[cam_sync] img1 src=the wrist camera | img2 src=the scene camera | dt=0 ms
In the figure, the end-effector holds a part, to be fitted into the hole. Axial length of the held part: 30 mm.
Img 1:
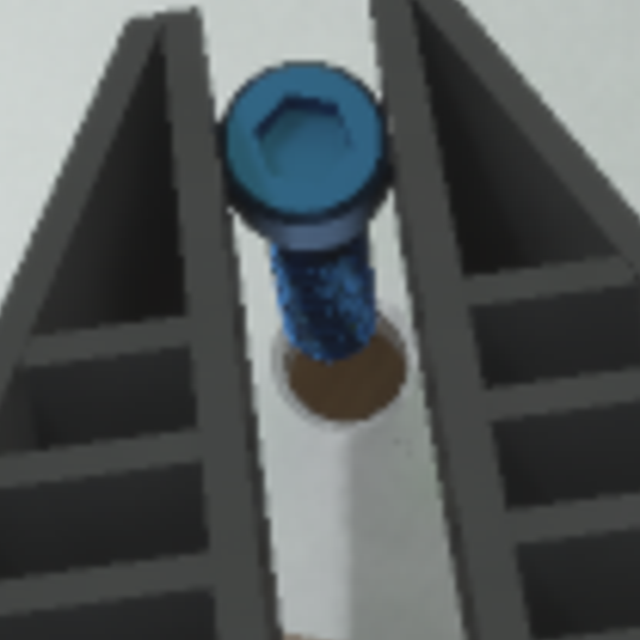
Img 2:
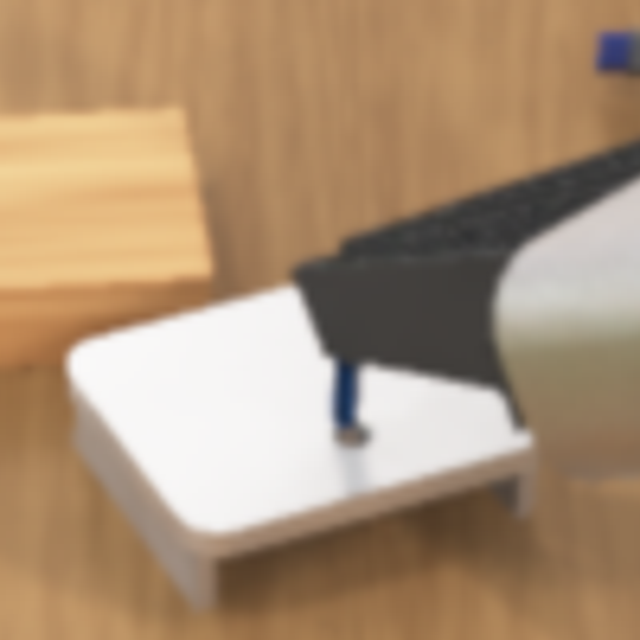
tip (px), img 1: x=330, y=316
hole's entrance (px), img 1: x=345, y=358
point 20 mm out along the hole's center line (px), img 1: x=331, y=247
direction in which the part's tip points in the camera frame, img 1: [0.06, 0.40, 0.91]
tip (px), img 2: x=343, y=420
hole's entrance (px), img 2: x=353, y=434
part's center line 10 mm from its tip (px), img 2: x=347, y=369
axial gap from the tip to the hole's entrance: 2 mm
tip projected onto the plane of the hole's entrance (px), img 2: x=343, y=430
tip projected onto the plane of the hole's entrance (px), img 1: x=331, y=327
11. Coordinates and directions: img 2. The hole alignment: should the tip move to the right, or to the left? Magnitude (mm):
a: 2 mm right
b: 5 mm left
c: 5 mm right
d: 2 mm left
a
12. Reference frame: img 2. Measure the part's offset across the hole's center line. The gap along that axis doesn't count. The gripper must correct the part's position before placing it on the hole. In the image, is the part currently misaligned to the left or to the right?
To the left
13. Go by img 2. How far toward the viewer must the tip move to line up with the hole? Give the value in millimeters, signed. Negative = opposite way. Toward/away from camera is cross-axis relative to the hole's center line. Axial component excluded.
1
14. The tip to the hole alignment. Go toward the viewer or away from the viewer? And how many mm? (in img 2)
toward, 1 mm
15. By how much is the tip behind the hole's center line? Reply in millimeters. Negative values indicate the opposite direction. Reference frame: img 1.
2
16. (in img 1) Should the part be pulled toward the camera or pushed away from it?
pulled
